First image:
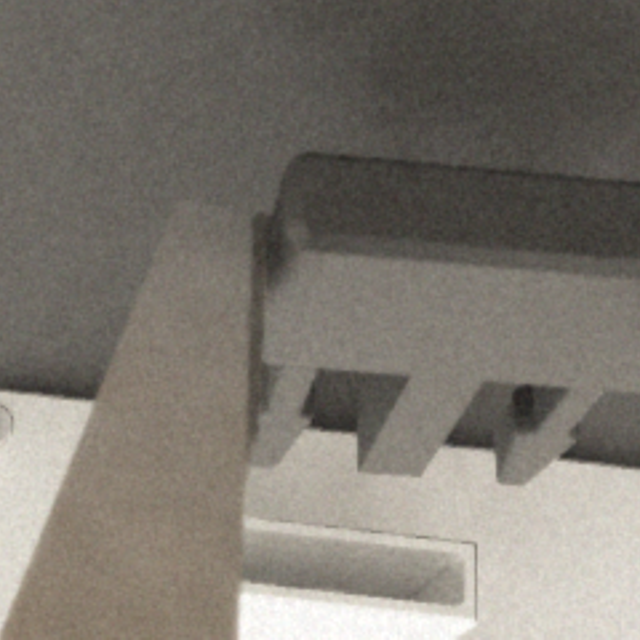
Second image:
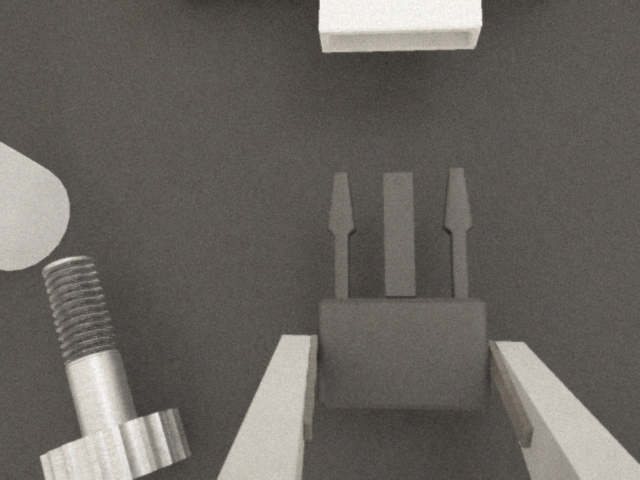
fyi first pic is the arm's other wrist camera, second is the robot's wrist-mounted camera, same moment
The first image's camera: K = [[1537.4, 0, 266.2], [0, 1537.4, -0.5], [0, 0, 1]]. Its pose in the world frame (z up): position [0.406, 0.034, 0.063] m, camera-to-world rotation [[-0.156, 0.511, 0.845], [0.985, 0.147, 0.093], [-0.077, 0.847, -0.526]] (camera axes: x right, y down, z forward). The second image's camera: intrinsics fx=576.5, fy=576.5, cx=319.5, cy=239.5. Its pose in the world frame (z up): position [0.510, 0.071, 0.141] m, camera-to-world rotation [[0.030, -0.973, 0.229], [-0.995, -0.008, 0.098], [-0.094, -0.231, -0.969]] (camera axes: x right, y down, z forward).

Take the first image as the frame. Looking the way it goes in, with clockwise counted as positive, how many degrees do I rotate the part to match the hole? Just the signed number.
+2
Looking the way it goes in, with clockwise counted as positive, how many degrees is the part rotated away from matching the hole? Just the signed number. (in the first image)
-2
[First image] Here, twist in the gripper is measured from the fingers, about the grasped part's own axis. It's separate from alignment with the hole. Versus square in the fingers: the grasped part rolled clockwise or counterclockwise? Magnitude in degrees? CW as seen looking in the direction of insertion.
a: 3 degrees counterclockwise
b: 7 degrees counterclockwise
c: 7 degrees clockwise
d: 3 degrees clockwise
b
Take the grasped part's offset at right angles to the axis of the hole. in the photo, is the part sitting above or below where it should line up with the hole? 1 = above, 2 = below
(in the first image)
1
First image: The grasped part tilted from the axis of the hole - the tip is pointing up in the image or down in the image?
Down
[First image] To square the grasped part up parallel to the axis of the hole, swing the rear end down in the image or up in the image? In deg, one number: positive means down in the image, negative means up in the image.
5
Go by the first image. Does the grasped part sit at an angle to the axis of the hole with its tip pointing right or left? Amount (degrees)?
1 degree right
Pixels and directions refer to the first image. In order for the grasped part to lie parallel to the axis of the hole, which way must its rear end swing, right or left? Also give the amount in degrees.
1 degree right
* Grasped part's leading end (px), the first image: (387, 451)
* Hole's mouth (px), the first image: (327, 564)
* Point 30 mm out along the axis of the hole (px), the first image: (387, 501)
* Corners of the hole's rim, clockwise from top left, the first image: (191, 521), (465, 553), (464, 607), (185, 575)
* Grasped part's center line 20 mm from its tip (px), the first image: (433, 371)
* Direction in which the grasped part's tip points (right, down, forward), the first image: [-0.14, 0.58, 0.80]
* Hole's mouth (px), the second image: (398, 40)
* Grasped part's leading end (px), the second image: (397, 173)
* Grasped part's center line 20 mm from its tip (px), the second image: (399, 264)
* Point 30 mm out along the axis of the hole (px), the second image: (398, 168)
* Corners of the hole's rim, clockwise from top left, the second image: (326, 35), (473, 31), (469, 46), (328, 49)
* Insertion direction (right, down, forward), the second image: [0.03, -0.97, 0.23]
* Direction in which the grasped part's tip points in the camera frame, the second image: [0.00, -0.99, 0.15]
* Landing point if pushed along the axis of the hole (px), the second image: (397, 53)
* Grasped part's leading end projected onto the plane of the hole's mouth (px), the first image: (330, 518)
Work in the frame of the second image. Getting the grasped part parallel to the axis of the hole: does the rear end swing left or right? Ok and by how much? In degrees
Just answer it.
1 degree left
